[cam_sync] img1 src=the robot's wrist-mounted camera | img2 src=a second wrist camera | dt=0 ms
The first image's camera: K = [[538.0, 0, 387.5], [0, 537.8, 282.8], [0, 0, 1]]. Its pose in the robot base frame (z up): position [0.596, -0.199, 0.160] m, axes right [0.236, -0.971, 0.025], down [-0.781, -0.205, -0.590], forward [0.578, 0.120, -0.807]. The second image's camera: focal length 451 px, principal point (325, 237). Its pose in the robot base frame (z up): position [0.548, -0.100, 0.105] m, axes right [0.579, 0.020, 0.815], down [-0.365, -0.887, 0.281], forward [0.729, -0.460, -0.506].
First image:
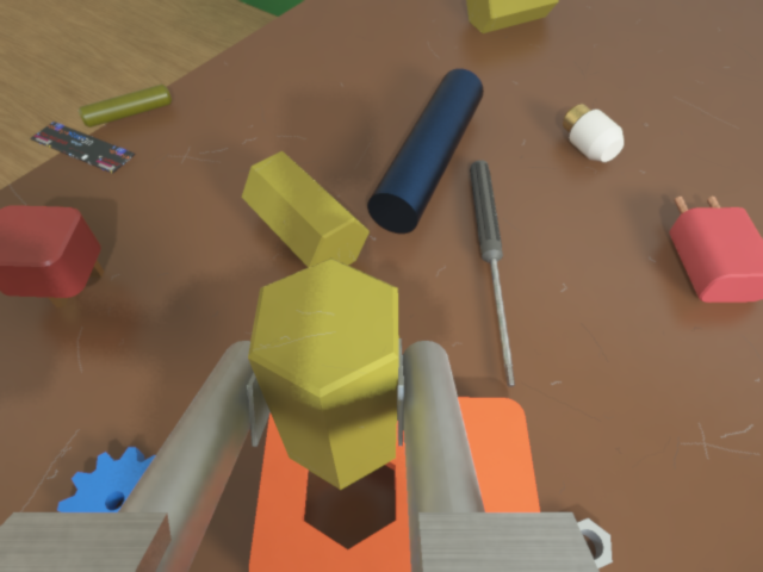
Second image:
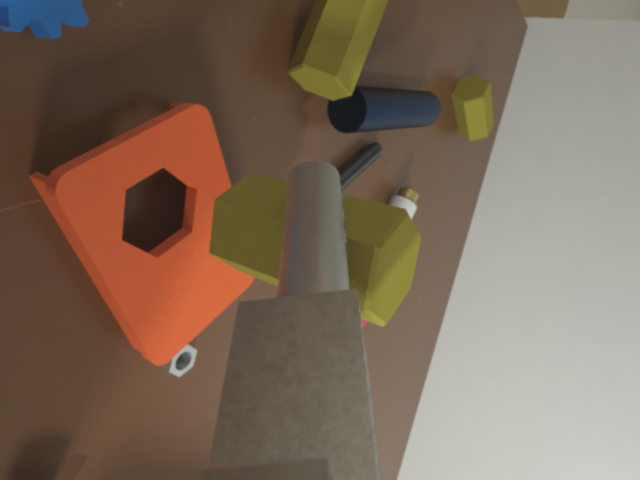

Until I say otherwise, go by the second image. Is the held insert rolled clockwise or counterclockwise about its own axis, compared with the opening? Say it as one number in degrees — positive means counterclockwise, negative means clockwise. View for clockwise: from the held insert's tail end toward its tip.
0
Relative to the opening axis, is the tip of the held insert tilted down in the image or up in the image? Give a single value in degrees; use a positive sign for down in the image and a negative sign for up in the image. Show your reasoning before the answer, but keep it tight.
Tip at (242, 222)
50 mm back along its center line: (355, 257)
If it were straight, that would be at (353, 263)
The difference has a component of 5.7 px up in the image
At about 3.09 px/mm, that's 5.7 / 3.09 = 1.8 mm
Its tail end leans asin(1.8 / 50) = 2° that way, so its tip points down in the image
Answer: 2
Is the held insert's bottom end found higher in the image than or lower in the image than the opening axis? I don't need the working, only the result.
Higher
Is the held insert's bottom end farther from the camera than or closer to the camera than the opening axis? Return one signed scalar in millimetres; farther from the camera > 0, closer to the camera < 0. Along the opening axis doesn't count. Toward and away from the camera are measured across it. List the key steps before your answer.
The second image: tip at (242, 222), opening at (161, 212)
The first image: tip at (344, 430), opening at (350, 491)
Let g be the gap along the axis, d the offset away from the second image's camera, and s the offset downward in the second image
s ≈ -7.8 mm
In the second image it looks 27.7 mm out along the axis: 0.64 g + 0.77 d + 0.02 s = 27.7
In the first image it looks 0.3 mm across the axis (right is positive): 0.85 d + 0.52 s = 0.3
Solving: g = 37.4 mm, d = 5.1 mm
Answer: 5.1
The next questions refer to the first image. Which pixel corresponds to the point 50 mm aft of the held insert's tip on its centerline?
(331, 351)
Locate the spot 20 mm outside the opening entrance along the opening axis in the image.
(348, 475)
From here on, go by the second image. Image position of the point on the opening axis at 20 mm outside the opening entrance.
(194, 225)
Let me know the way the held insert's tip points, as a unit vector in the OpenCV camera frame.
[-0.83, -0.25, 0.51]
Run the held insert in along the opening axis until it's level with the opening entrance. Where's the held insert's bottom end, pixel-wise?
(178, 198)
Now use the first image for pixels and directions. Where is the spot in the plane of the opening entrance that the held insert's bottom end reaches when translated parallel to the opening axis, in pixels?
(348, 466)
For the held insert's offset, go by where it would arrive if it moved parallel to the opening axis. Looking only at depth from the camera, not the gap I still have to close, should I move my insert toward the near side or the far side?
Toward the near side.
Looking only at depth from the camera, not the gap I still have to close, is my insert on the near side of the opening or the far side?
It's on the far side.
